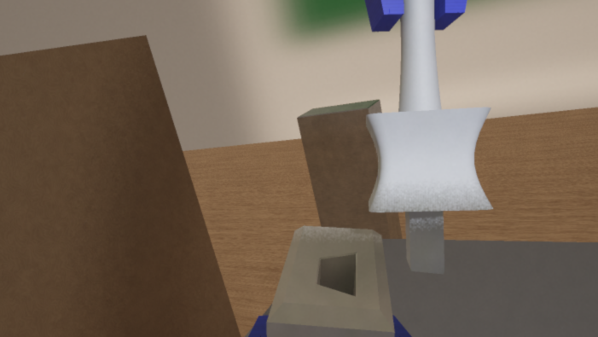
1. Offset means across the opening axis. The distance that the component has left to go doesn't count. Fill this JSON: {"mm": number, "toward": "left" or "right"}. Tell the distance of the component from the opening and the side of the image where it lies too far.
{"mm": 15.2, "toward": "right"}
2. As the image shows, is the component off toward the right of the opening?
Yes
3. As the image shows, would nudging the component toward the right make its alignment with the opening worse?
Yes
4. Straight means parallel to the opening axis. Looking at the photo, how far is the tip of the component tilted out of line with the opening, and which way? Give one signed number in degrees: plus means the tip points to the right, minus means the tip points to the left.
6°
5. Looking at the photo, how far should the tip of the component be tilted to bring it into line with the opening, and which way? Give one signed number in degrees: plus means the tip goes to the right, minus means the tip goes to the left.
-6°
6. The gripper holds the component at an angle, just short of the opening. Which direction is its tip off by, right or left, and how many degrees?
Right, 6 degrees
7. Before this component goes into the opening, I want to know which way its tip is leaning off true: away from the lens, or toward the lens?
Toward the lens
